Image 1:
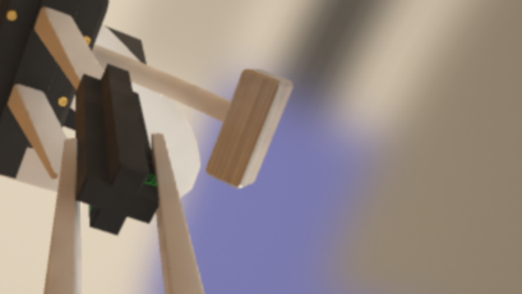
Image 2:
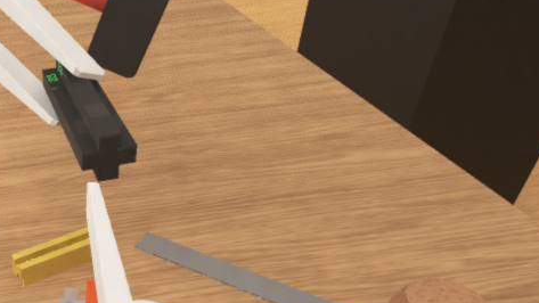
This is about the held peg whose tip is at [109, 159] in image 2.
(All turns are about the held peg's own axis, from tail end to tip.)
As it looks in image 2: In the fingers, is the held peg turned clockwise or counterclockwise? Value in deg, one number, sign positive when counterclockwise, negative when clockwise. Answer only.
+25
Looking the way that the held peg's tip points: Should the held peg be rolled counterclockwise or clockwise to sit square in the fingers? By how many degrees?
counterclockwise, 25°
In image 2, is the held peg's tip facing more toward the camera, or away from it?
toward
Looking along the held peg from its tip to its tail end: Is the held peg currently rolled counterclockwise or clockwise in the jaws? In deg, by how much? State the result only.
counterclockwise, 25°
